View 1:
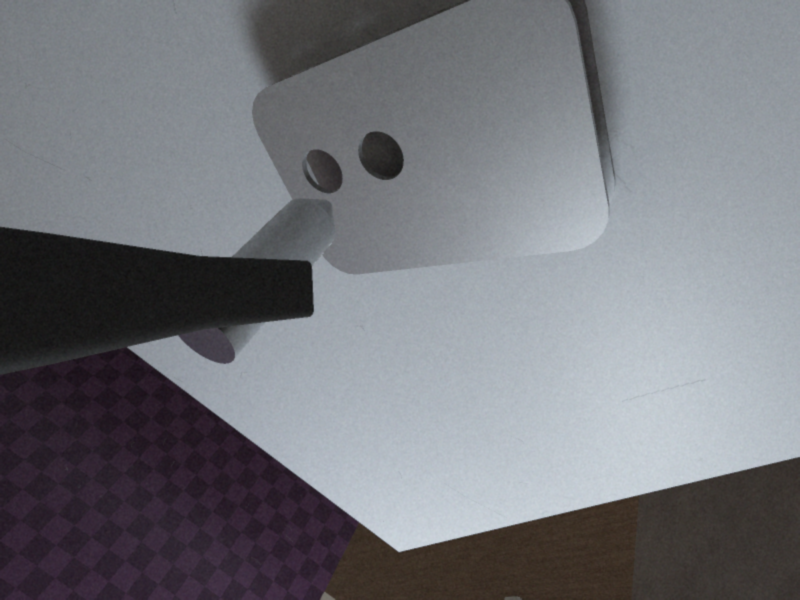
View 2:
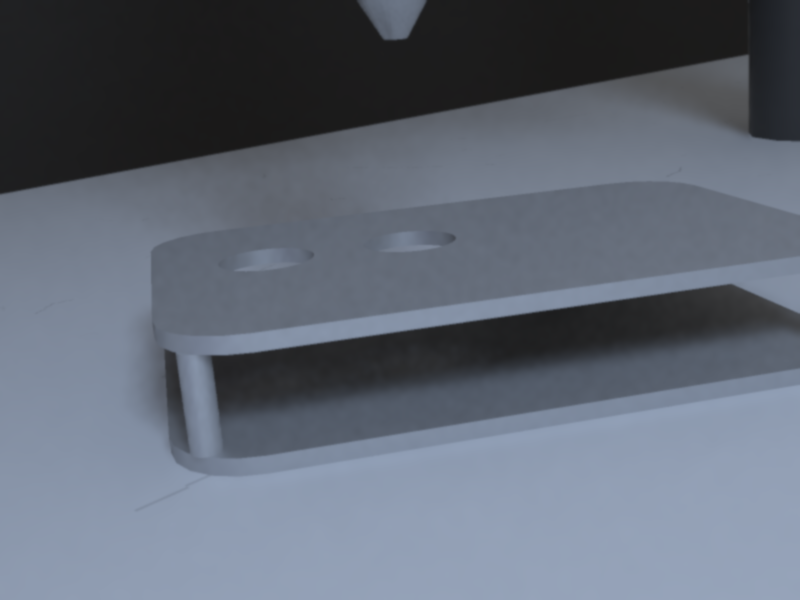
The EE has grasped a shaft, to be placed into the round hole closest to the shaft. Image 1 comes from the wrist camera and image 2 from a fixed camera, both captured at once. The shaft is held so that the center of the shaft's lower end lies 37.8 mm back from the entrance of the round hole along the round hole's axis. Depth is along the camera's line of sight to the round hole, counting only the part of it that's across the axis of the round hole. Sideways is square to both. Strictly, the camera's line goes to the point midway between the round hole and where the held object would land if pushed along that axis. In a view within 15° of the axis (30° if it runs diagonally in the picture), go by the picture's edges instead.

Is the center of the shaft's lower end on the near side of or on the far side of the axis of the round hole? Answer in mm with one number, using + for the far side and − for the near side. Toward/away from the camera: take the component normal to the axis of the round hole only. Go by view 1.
0
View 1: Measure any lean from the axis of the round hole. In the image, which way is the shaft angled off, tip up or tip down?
Tip up
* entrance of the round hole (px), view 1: (380, 156)
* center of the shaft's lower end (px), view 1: (326, 205)
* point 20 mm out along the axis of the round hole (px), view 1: (353, 180)
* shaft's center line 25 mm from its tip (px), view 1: (280, 254)
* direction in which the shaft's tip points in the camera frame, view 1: [0.37, -0.64, 0.67]
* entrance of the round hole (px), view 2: (409, 241)
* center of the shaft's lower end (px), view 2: (395, 38)
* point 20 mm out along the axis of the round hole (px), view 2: (401, 136)
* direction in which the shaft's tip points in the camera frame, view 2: [0.06, 0.95, 0.32]
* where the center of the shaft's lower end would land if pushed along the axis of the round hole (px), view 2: (411, 240)
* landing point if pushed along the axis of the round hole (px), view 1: (381, 155)
